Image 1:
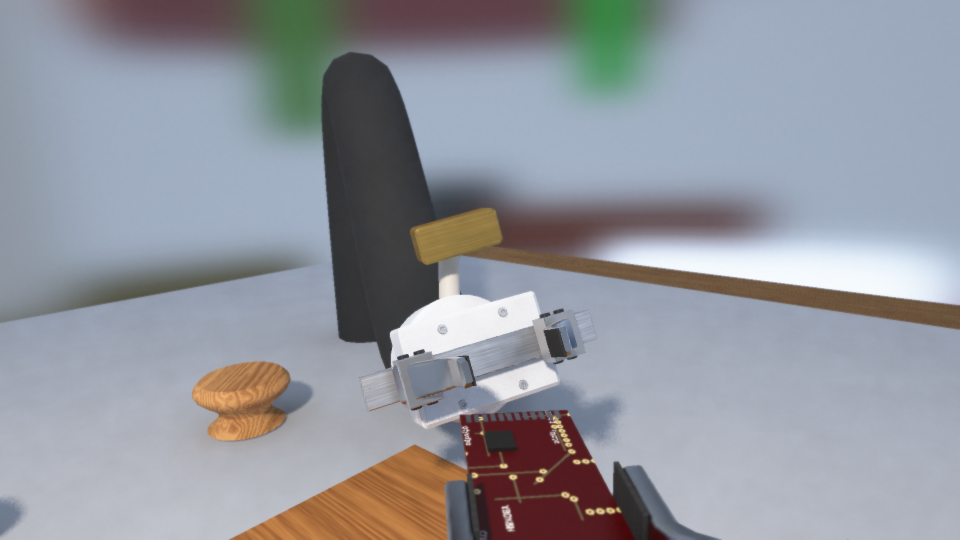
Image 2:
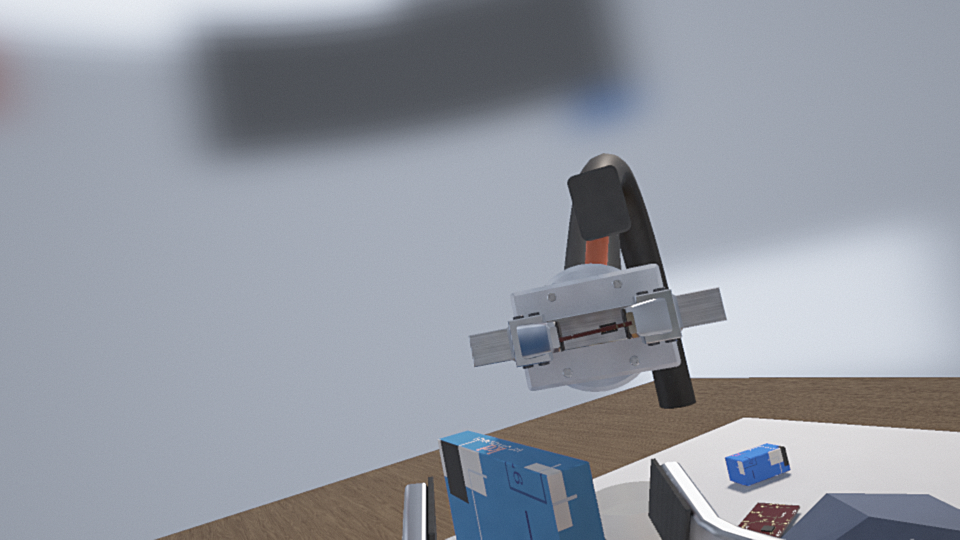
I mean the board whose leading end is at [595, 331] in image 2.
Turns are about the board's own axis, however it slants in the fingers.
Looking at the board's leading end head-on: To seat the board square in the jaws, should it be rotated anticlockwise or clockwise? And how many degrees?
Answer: 3 degrees clockwise
